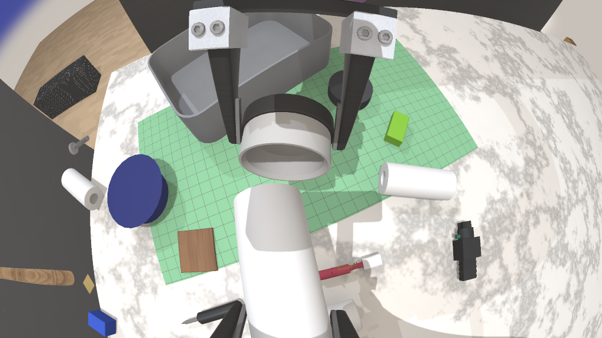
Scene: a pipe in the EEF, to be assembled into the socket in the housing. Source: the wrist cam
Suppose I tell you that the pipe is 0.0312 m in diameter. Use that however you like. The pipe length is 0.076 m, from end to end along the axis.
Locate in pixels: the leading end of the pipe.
(267,200)

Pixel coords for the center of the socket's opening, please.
(284,165)

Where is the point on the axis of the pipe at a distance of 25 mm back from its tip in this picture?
(276,253)

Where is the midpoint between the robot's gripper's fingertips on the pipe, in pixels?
(288,311)

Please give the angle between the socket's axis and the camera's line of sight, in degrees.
67 degrees

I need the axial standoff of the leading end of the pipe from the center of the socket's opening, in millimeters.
16 mm

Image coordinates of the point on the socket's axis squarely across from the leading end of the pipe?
(281,198)

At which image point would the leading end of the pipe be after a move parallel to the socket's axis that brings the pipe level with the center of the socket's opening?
(270,167)

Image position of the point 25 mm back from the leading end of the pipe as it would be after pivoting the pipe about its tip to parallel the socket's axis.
(262,255)

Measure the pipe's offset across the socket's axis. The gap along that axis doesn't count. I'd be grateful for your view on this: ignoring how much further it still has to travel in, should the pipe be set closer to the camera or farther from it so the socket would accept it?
closer

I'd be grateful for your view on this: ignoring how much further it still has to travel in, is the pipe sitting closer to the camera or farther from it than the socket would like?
farther

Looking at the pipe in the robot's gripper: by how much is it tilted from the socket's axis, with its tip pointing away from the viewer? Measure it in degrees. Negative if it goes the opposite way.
11

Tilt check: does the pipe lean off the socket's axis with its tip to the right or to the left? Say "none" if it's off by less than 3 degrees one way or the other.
left

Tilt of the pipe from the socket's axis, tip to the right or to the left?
left

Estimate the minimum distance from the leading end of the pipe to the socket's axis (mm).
8 mm

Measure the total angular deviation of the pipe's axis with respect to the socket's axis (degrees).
17 degrees
